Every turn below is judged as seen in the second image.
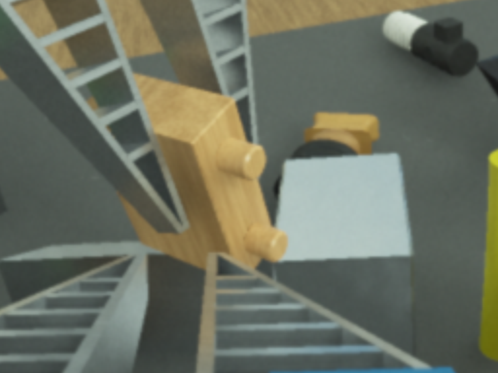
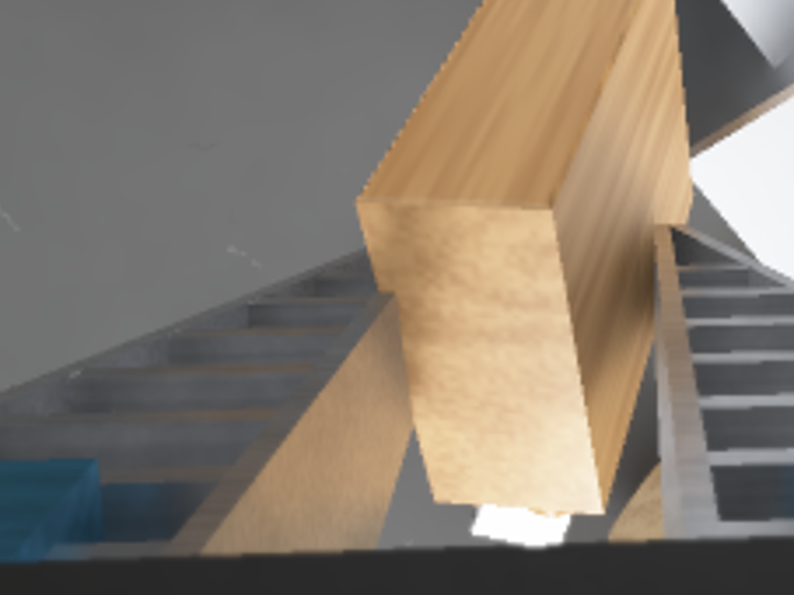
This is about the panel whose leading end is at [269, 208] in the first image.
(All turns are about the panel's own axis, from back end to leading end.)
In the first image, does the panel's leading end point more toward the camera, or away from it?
toward
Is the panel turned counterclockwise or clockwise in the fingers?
clockwise
